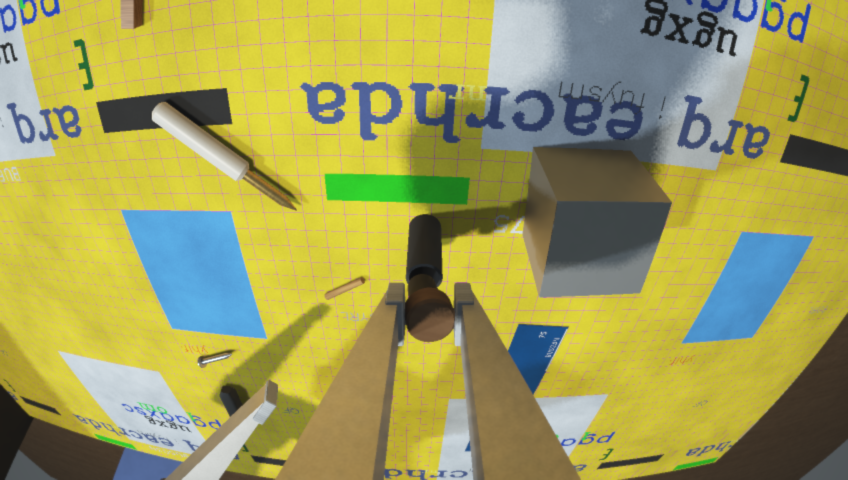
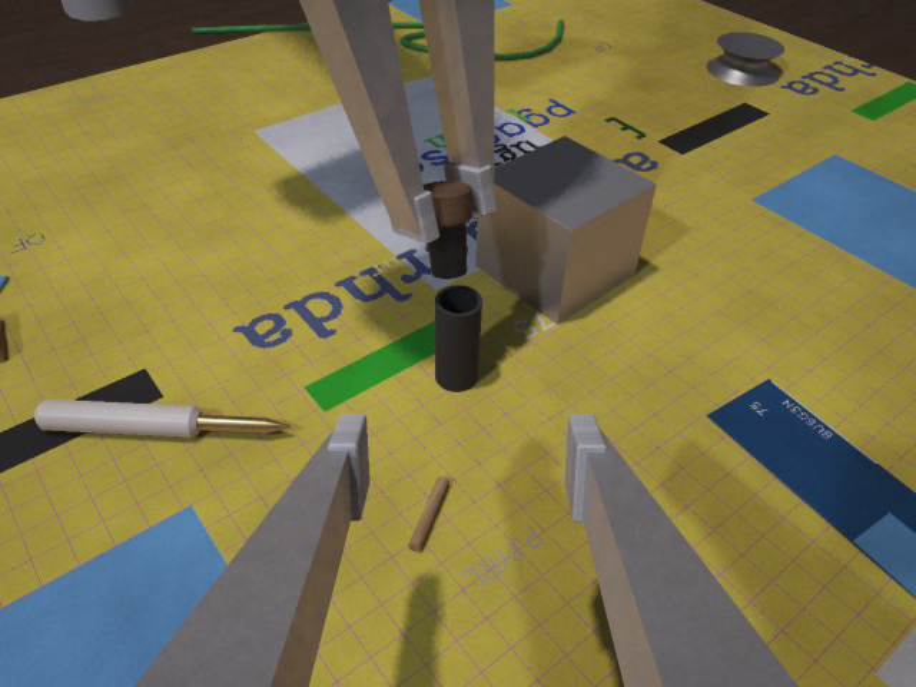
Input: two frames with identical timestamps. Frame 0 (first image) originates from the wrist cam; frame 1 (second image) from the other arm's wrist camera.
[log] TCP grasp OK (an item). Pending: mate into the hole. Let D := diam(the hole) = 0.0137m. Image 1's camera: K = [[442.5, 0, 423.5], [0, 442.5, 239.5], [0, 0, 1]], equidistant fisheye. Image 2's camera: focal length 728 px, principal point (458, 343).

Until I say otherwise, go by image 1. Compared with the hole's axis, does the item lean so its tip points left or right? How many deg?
left, 8°
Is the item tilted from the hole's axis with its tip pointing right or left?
left
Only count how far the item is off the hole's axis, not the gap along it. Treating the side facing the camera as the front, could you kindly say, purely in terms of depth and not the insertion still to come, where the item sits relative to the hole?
In front of it
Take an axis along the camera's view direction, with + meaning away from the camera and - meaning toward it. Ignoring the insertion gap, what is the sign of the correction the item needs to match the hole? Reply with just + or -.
+
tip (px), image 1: (421, 287)
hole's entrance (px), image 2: (458, 300)
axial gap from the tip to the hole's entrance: 10 mm
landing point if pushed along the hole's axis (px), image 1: (422, 271)
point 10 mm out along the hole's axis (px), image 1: (423, 293)
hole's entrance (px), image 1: (424, 278)
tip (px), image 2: (449, 272)
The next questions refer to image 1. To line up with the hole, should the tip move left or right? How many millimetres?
right, 1 mm
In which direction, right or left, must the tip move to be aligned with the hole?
right
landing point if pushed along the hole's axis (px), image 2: (448, 295)
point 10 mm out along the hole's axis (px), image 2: (459, 278)
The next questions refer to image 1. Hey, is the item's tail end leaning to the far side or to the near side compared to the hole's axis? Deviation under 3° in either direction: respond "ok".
near side
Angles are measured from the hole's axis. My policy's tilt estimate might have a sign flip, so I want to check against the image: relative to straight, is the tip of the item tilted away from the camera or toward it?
The tip is tilted away from the camera.
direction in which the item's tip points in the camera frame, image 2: [0.06, 0.89, 0.44]
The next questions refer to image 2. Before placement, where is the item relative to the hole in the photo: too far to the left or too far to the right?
It's too far to the left.
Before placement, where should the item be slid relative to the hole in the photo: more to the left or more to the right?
It should be slid more to the right.
